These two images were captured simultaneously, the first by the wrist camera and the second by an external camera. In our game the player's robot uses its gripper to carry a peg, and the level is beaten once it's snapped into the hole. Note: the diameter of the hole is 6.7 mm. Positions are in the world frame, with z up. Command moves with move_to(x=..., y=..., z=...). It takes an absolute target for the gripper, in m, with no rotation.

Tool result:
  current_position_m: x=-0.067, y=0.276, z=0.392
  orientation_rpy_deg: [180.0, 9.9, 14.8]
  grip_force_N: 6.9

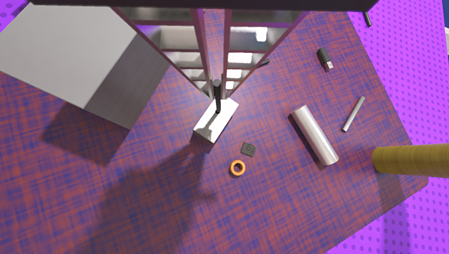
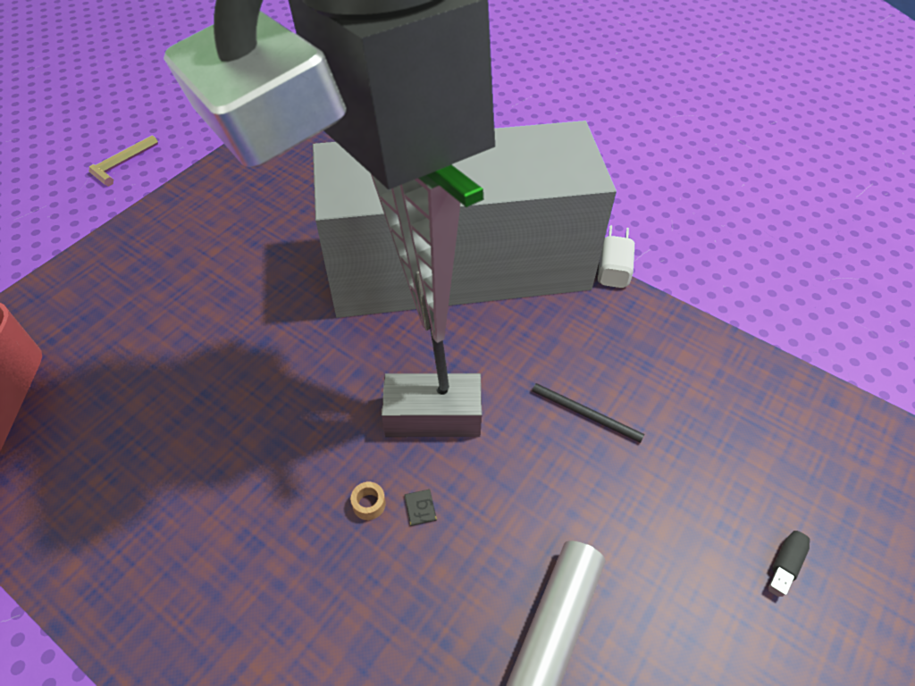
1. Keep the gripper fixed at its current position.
move_to(x=-0.067, y=0.276, z=0.392)
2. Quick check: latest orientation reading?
[180.0, 9.9, 14.8]
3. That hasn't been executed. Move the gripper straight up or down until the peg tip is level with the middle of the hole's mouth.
move_to(x=-0.067, y=0.276, z=0.389)
